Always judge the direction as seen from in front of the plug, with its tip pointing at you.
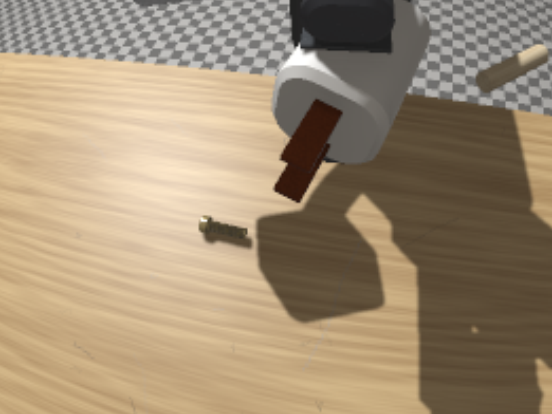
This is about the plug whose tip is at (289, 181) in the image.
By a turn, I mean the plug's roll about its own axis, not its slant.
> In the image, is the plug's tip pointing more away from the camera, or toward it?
Toward
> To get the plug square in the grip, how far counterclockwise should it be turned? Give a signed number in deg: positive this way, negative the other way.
+11.9
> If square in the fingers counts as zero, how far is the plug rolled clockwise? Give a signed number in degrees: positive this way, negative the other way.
+11.9
